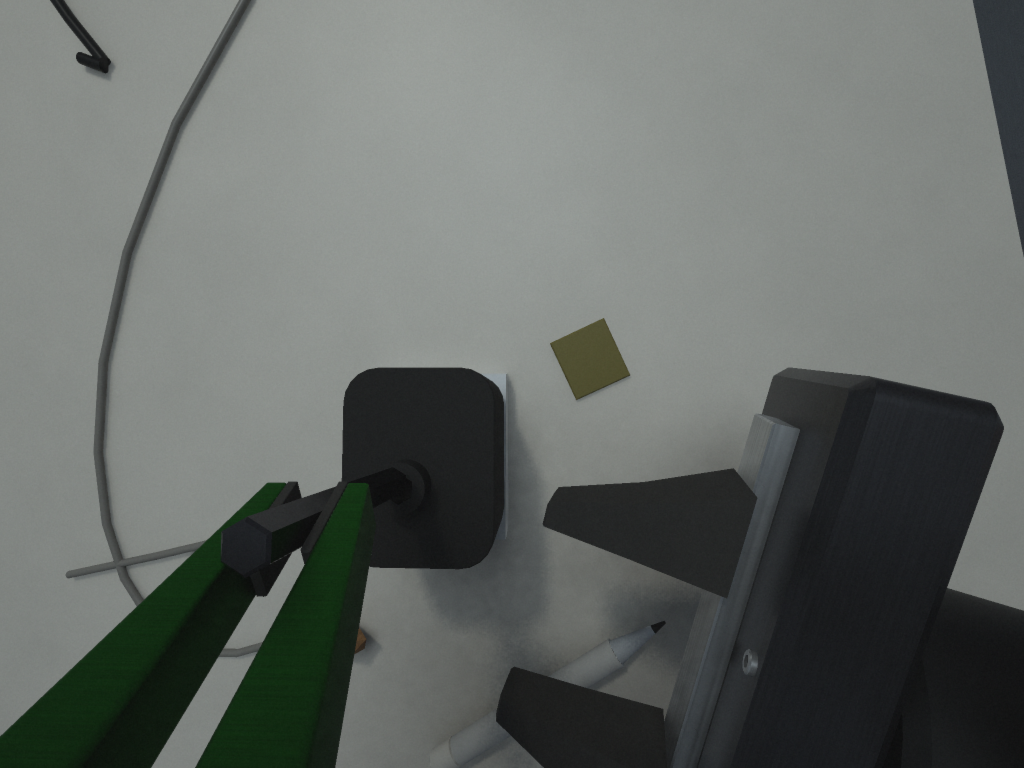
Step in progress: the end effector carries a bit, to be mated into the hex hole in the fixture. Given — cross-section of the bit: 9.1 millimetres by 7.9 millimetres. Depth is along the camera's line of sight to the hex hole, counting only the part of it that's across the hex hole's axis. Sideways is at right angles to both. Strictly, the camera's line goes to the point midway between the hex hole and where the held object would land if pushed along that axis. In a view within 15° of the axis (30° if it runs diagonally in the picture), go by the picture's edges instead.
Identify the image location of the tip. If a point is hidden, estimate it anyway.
[393, 482]
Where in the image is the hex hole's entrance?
[398, 489]
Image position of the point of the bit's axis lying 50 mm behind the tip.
[316, 516]
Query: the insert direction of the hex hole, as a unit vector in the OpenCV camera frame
[0.06, 0.06, 1.00]
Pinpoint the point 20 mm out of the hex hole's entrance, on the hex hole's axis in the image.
[377, 500]
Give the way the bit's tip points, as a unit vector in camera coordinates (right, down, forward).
[0.06, 0.07, 1.00]
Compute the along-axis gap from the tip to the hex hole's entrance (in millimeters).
6 mm
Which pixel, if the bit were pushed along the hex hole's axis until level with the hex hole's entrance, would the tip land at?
[398, 479]
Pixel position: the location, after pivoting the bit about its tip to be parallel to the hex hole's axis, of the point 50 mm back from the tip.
[317, 518]
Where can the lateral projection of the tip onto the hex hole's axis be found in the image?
[392, 492]
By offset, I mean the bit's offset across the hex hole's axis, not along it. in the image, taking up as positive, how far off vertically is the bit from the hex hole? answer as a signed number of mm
+3 mm
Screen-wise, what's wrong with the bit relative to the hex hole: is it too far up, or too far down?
It's too far up on the screen.
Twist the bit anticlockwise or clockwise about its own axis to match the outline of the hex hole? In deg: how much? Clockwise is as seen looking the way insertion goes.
0°
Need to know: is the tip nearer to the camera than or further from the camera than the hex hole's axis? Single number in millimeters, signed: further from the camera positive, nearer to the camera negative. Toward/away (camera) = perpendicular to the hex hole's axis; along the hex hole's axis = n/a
-1
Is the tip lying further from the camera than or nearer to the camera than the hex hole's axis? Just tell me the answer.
Nearer
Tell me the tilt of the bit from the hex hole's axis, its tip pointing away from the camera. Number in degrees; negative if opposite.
0
